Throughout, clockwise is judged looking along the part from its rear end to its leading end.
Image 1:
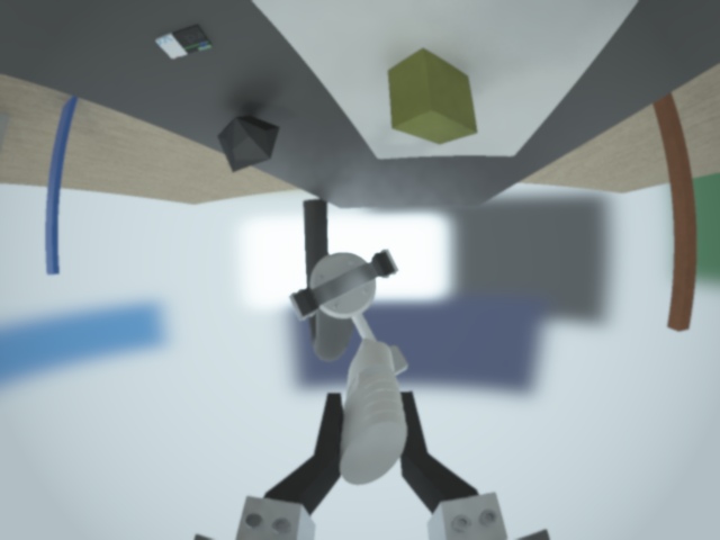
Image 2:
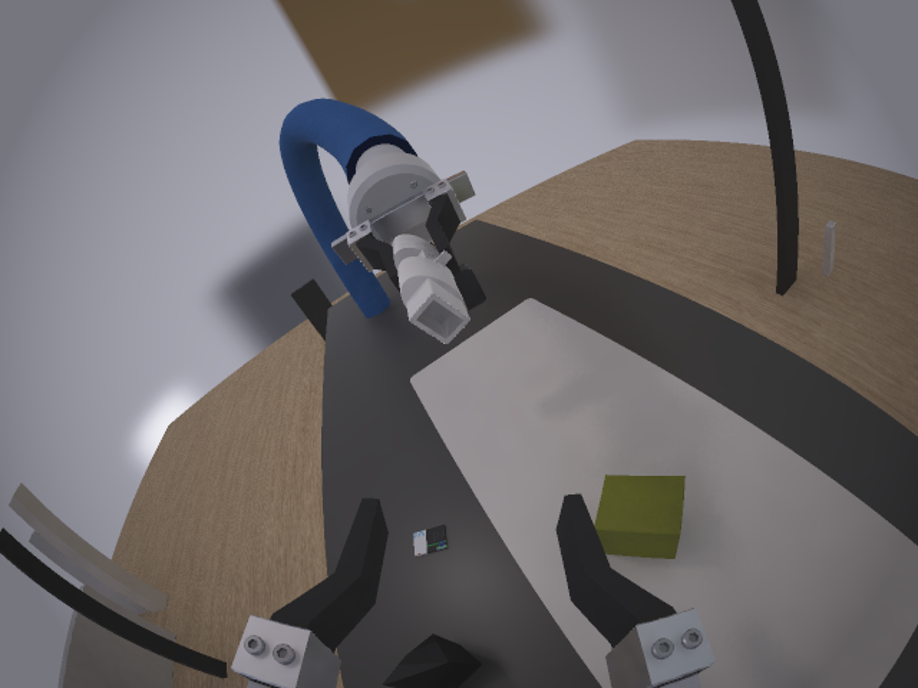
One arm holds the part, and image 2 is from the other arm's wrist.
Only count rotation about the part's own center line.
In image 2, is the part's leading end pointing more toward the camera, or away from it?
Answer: Toward
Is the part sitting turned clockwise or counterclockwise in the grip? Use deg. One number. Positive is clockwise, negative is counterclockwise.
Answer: 23
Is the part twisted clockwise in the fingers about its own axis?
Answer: Yes
